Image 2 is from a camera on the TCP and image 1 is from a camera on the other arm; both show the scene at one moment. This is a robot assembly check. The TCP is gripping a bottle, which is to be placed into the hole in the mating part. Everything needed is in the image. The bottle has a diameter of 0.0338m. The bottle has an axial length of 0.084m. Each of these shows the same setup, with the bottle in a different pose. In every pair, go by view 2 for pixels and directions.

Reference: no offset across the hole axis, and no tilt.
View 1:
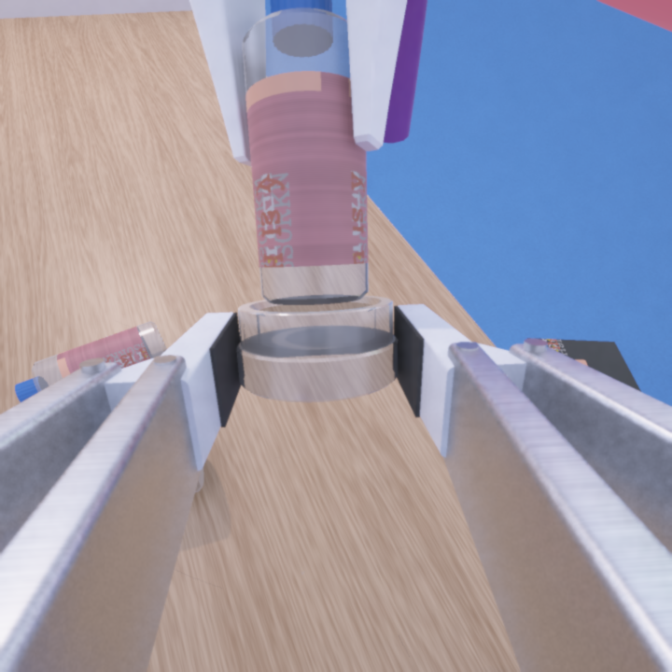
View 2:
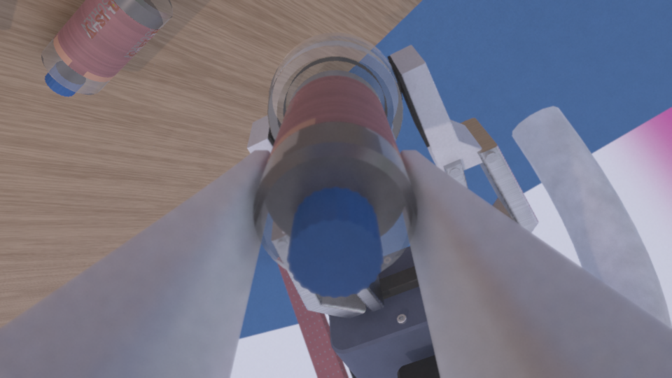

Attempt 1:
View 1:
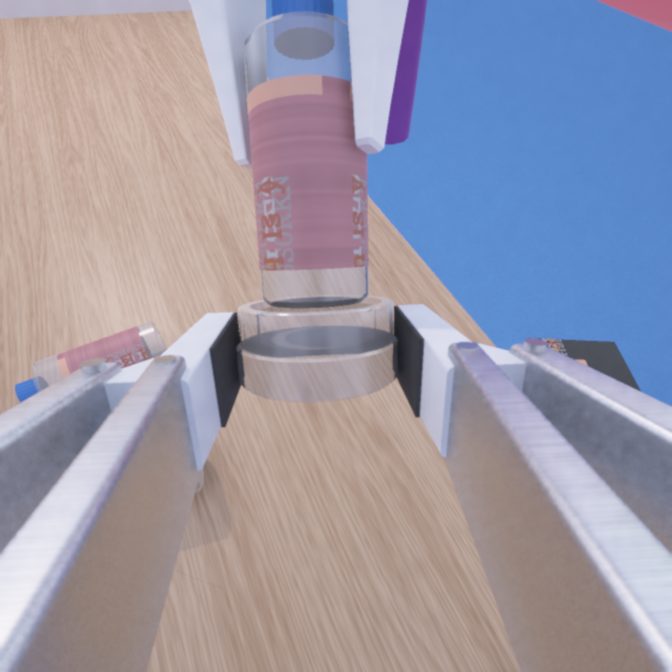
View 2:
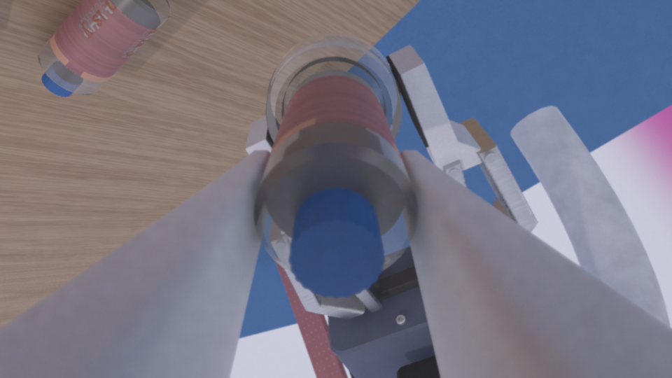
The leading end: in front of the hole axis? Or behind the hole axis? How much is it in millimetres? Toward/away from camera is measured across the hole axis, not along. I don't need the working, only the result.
0 mm
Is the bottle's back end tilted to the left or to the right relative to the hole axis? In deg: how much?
0 degrees

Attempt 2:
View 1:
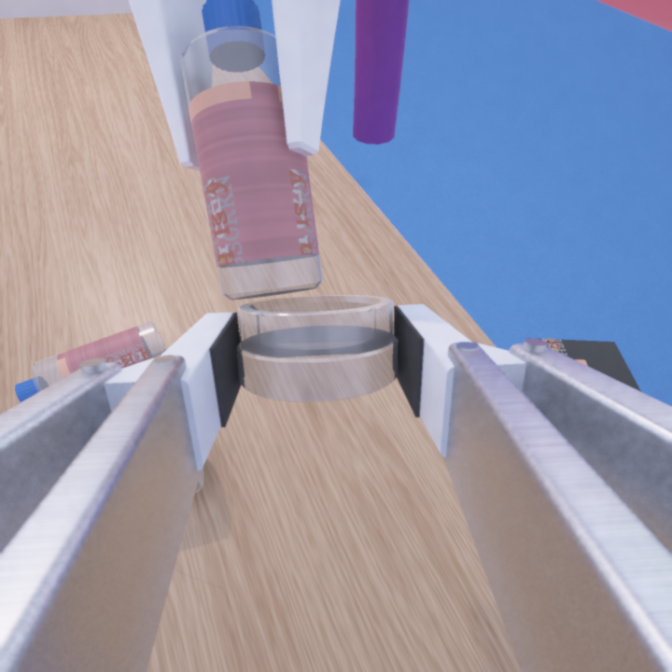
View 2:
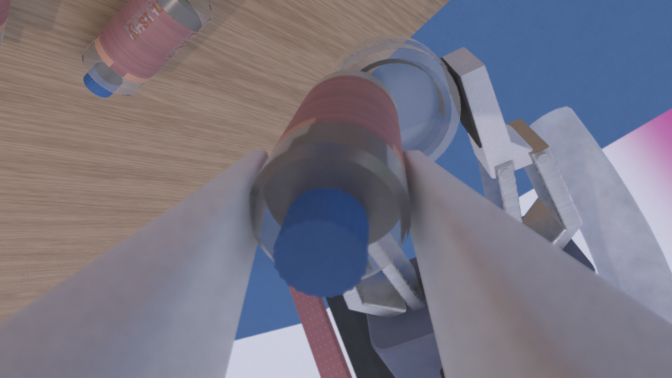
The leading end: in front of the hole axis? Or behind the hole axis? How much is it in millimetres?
6 mm in front
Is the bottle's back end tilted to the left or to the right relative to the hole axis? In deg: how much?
5 degrees left

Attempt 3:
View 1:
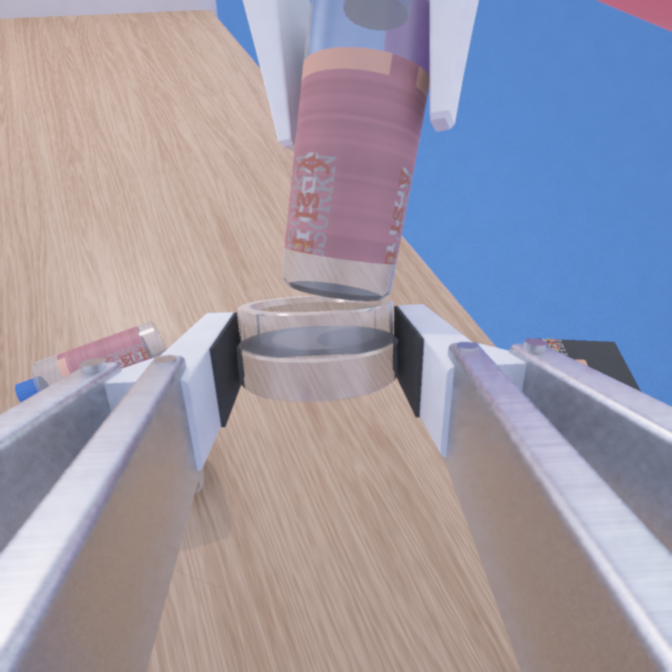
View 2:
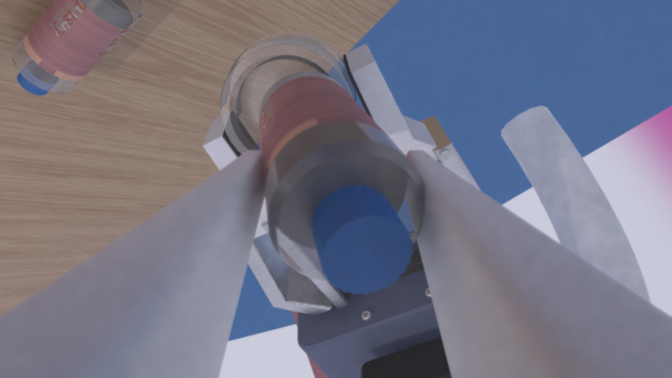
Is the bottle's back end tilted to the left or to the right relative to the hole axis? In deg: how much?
10 degrees right

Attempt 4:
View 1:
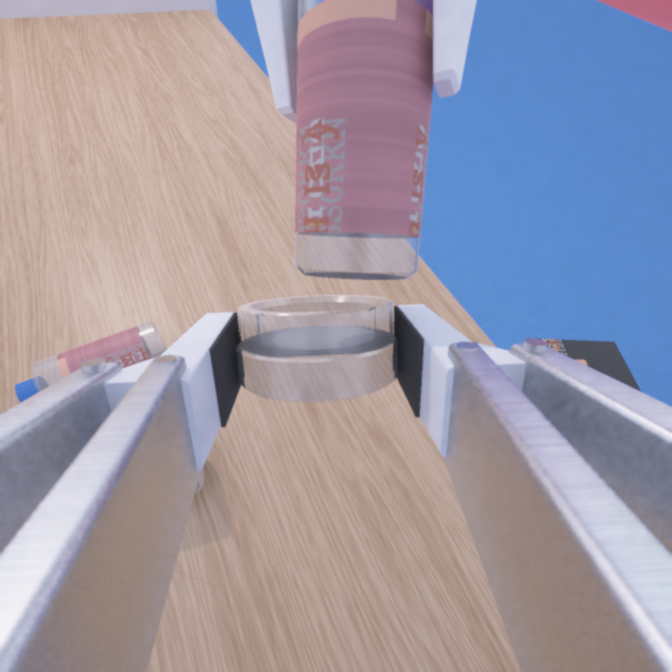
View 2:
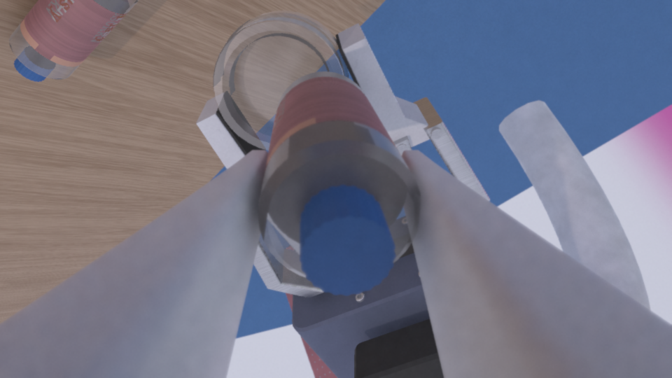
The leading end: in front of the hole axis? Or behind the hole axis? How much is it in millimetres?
3 mm behind
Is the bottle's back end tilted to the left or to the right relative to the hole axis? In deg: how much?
4 degrees right

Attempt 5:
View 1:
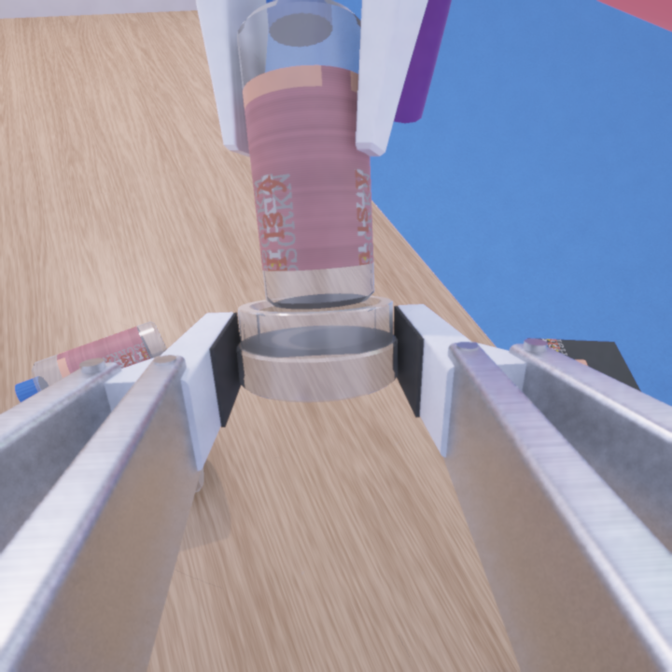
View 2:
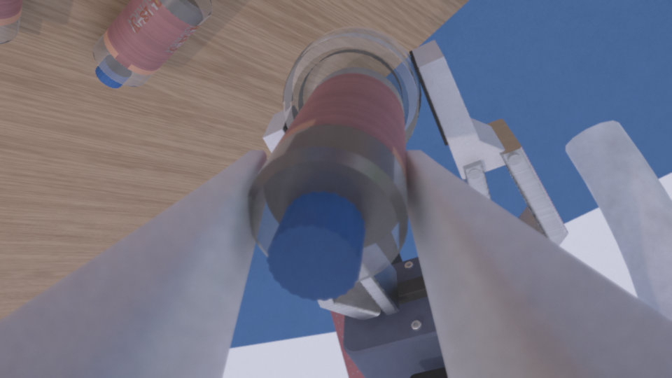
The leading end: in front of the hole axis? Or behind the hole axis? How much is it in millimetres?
1 mm behind
